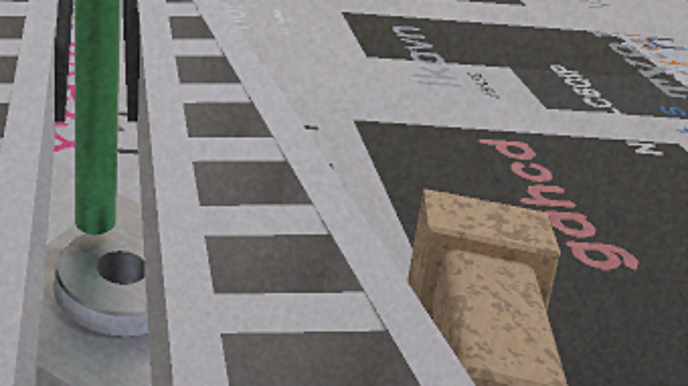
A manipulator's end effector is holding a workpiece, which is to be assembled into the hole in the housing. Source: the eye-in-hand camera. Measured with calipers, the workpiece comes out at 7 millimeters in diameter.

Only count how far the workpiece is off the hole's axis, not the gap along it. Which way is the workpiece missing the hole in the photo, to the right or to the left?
It's missing it to the left.
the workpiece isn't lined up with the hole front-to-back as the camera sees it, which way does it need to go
forward, toward the camera
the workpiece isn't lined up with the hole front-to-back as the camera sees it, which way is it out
back, away from the camera
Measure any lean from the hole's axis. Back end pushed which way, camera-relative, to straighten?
Away from the camera.
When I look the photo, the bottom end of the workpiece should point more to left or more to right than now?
left
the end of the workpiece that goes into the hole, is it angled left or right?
right
